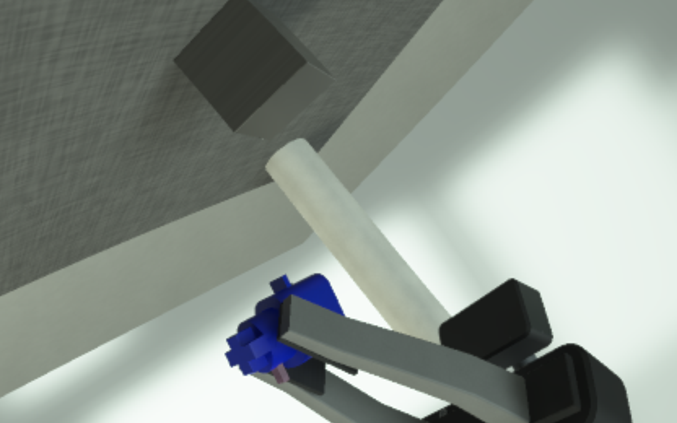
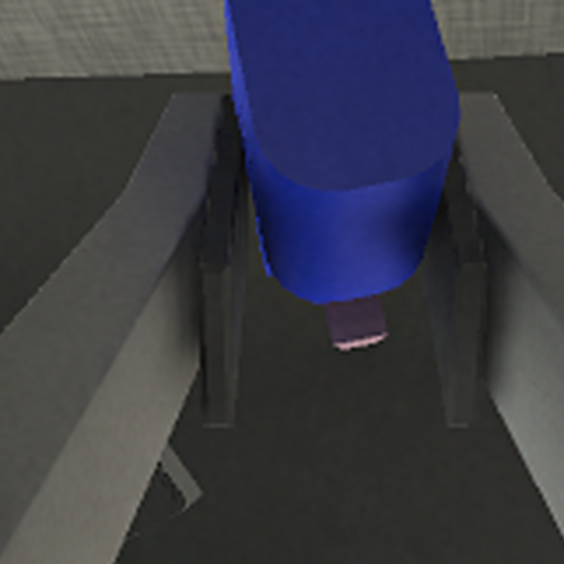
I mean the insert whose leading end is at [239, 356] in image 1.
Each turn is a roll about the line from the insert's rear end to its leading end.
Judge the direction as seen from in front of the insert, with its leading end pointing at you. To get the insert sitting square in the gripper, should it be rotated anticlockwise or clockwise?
Anticlockwise
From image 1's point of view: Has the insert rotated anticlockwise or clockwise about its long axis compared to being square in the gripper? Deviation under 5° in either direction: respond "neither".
Clockwise
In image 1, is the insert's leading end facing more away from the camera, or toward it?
Toward
